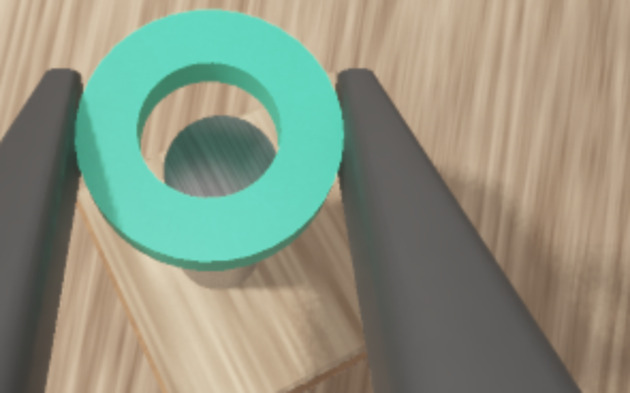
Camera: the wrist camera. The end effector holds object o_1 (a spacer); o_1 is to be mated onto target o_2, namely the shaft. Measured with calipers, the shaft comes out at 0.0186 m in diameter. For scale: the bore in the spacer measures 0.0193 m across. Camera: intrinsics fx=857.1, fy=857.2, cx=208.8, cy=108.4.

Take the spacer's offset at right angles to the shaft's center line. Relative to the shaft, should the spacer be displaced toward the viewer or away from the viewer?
Away from the viewer

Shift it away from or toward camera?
Away

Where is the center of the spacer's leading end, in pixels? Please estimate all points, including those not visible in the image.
[209, 144]

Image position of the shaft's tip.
[221, 169]

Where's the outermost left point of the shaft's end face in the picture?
[163, 168]

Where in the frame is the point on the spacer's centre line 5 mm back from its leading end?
[209, 132]

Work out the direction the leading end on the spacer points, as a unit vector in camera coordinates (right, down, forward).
[0.01, 0.37, 0.93]

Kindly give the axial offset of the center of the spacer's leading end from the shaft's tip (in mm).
17.0 mm

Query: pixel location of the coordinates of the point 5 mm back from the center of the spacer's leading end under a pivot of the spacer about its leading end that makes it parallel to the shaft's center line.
[209, 132]

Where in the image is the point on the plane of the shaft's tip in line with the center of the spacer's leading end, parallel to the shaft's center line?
[209, 181]
